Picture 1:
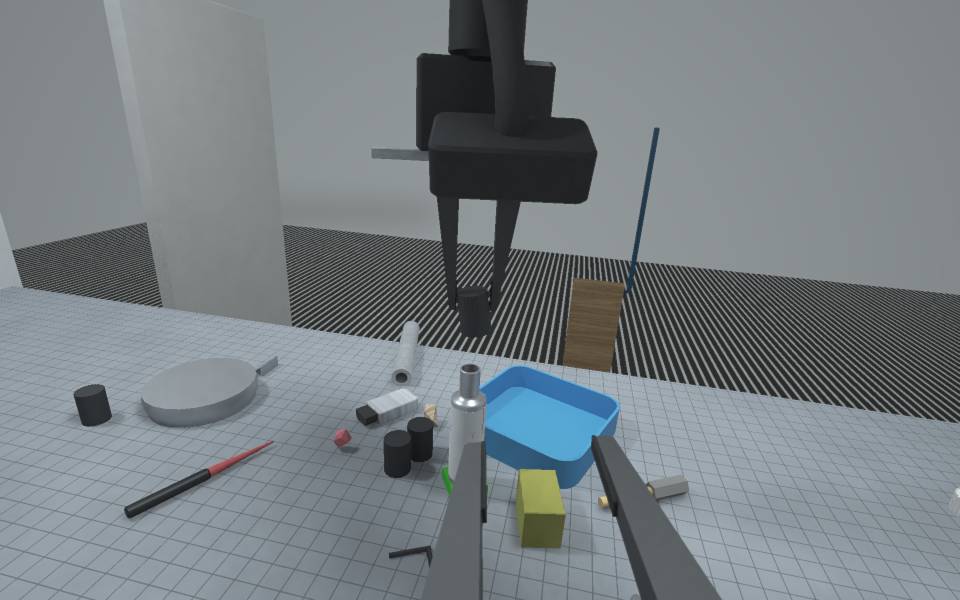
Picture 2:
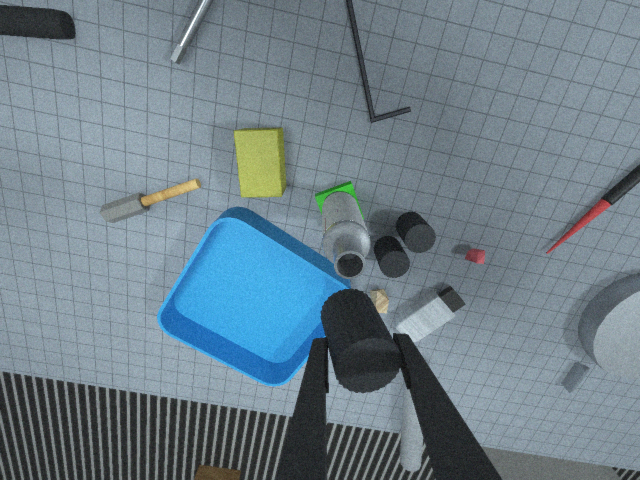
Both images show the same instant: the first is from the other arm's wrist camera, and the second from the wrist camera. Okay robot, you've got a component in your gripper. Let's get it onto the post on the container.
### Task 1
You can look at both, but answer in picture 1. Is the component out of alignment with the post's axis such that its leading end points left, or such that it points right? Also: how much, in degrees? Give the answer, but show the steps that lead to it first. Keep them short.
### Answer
Leading end at (476, 331)
20 mm back along its center line: (473, 303)
If it were straight, that would be at (477, 303)
The difference has a component of 4.6 px left
At about 1.53 px/mm, that's 4.6 / 1.53 = 3.0 mm
Its rear end leans asin(3.0 / 20) = 9° that way, so its leading end points right
Answer: 9 degrees right
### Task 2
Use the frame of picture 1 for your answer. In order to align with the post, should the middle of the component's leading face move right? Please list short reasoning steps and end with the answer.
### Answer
Leading end at (476, 331), post at (470, 368)
Gap along the axis ≈ 24.2 mm
Pushed straight on, it lands at (474, 363)
Its miss has a component of 3.8 px right
Scale that way ≈ 1.48 px/mm
Offset = 3.8 / 1.48 = 2.6 mm
Answer: No
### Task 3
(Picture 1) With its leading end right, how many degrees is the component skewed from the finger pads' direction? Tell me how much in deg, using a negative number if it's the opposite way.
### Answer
9
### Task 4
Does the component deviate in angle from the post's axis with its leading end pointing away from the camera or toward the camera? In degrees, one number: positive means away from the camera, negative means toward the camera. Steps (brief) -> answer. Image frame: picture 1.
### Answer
If it were straight, the component would be seen about 66° from end-on
It's seen about 65° from end-on
Its rear end leans 66 - 65 = 1° toward the camera, so its leading end points away from the camera
Answer: 1
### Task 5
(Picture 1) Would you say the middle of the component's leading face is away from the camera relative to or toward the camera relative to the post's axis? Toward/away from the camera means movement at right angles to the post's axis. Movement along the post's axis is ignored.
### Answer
Away
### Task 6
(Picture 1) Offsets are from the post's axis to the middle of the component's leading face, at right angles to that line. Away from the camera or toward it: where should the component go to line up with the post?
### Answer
Toward it
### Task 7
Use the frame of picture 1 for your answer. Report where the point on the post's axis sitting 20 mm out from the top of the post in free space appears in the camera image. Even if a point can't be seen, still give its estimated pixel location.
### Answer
(471, 341)
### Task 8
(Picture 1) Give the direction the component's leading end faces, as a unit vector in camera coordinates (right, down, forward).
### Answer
[0.10, 0.93, 0.36]
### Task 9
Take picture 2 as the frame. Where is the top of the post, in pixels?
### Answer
(349, 265)
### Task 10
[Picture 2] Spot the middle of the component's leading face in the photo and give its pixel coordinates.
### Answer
(347, 312)
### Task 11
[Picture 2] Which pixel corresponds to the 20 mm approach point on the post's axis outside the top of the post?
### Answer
(354, 288)
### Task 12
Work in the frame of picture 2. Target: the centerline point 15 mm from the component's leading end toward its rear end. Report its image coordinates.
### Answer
(357, 337)
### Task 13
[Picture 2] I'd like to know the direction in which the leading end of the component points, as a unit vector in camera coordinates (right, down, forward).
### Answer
[-0.14, -0.36, 0.92]
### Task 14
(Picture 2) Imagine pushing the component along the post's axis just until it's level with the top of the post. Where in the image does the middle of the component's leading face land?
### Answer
(343, 280)
